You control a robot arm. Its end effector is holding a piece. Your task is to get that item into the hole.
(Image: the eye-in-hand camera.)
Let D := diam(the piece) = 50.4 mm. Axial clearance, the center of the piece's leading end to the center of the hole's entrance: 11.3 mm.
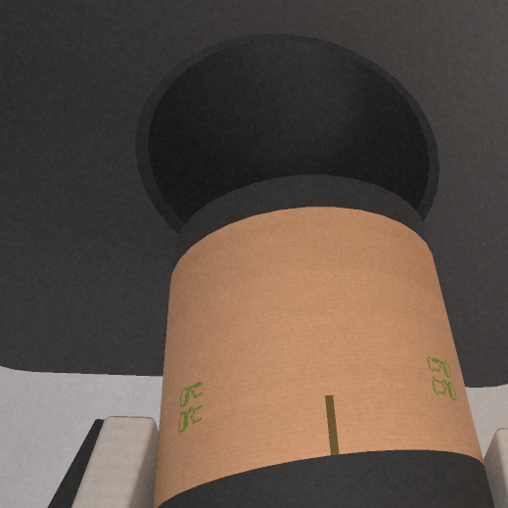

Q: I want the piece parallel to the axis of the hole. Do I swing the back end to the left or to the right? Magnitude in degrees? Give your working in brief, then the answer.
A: Leading end at (303, 249)
30 mm back along its center line: (316, 392)
If it were straight, that would be at (288, 376)
The difference has a component of 30.9 px to the right
At about 5.92 px/mm, that's 30.9 / 5.92 = 5.2 mm
Its back end leans asin(5.2 / 30) = 10° that way, so its leading end points to the left
Answer: 10° left

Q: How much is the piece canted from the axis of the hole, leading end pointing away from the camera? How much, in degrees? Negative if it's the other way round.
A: -11

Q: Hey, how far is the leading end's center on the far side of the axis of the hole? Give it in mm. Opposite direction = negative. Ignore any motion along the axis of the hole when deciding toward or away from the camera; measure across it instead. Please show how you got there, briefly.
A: Leading end at (303, 249), hole at (290, 178)
Gap along the axis ≈ 11.3 mm
Pushed straight in, it lands at (307, 214)
Its miss has a component of 33.2 px further from the camera
Scale that way ≈ 3.61 px/mm
Offset = 33.2 / 3.61 = 9.2 mm
Answer: 9.2

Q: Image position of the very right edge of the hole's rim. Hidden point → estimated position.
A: (425, 197)

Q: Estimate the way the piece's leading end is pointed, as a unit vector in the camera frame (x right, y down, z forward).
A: [-0.15, -0.79, 0.59]

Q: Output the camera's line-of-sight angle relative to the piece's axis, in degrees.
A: 56

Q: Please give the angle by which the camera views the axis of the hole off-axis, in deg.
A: 38
